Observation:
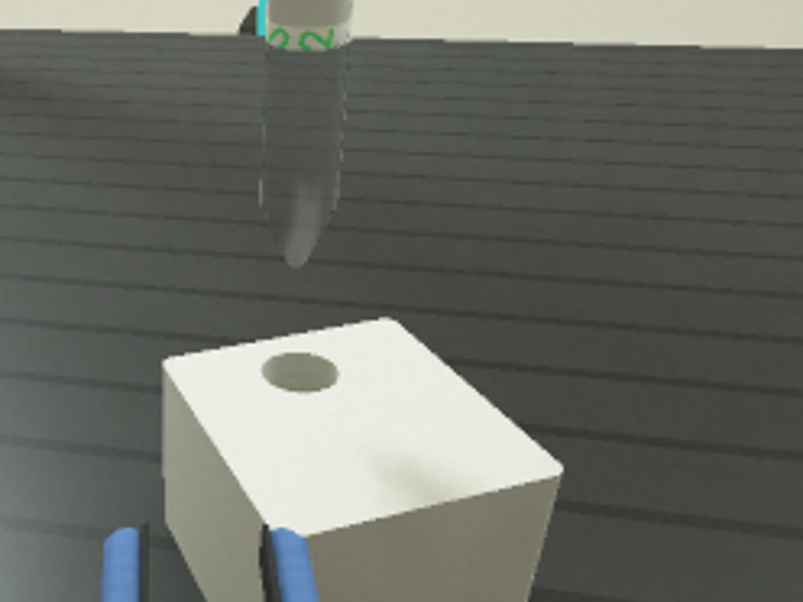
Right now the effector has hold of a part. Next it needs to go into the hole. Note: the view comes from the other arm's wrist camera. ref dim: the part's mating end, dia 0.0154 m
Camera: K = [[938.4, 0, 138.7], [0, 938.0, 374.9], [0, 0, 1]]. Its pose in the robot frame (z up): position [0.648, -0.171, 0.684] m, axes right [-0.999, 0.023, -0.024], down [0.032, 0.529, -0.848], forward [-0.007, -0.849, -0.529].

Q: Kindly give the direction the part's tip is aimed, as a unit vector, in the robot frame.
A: [-0.03, -0.07, -1.00]

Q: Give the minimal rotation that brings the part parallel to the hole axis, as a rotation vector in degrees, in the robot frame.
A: [4, -2, 0]

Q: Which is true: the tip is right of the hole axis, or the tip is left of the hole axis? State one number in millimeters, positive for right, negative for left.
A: -2.8

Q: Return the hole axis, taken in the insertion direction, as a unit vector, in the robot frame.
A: [0.00, 0.00, -1.00]

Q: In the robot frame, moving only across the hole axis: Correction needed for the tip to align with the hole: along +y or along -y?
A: -y

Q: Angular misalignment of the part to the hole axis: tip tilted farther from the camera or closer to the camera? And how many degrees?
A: Farther, 4.4 degrees

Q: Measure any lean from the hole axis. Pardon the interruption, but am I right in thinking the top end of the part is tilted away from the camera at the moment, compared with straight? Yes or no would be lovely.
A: No
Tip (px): (295, 262)
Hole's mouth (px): (300, 371)
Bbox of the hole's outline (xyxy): [261, 352, 339, 392]
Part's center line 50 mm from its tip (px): (308, 19)
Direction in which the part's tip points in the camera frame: [0.05, 0.81, 0.59]
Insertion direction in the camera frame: [0.02, 0.85, 0.53]
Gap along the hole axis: 29.5 mm
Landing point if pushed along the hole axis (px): (287, 380)
